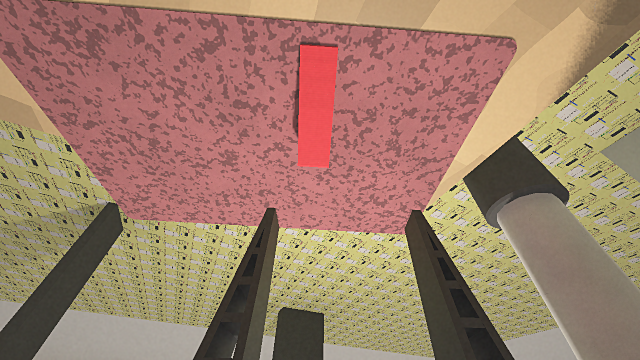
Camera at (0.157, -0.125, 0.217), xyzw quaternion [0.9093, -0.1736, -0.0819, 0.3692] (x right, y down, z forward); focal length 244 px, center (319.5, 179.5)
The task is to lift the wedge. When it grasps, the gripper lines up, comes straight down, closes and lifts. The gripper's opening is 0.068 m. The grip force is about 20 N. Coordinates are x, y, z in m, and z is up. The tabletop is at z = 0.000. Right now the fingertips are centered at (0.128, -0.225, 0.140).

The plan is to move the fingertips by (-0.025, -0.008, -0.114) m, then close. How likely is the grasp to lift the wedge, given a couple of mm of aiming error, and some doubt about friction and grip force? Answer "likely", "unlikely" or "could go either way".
could go either way

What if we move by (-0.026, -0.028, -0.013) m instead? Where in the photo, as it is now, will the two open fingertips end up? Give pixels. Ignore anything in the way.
(266, 234) and (369, 236)

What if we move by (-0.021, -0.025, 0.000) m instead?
(266, 248) and (377, 250)

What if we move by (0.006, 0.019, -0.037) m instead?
(278, 144) and (398, 146)

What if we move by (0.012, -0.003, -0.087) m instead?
(309, 125) and (397, 126)
